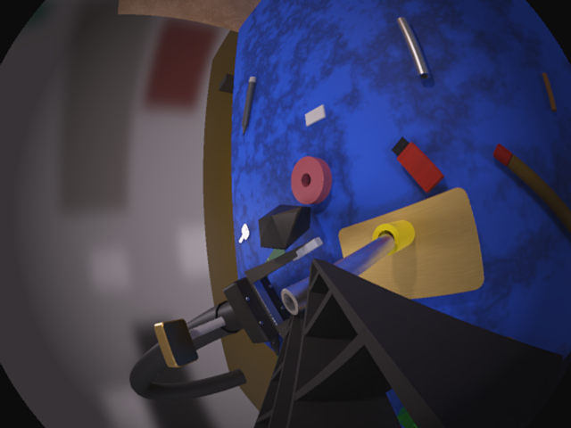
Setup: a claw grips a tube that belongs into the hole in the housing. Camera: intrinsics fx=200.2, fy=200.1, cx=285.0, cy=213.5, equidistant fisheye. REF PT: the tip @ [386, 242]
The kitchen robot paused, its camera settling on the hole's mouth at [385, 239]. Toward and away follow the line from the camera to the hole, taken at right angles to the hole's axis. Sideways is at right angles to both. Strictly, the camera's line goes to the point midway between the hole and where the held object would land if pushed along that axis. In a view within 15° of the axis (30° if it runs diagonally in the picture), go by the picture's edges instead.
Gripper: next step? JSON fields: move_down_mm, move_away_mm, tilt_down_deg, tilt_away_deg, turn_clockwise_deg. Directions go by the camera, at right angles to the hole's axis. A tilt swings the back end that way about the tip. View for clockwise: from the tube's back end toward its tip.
{"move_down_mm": -1.9, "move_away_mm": 1.4, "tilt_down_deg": -8, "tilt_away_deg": -7, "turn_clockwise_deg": 0}
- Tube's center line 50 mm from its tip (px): [325, 282]
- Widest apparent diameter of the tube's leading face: 18 px
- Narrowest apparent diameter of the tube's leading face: 15 px
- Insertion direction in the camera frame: [0.80, -0.05, 0.60]
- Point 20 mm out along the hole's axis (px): [369, 245]
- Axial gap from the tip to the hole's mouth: 0.0032 m
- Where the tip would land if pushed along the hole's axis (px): [389, 242]
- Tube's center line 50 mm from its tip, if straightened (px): [330, 263]
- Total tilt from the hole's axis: 11 deg
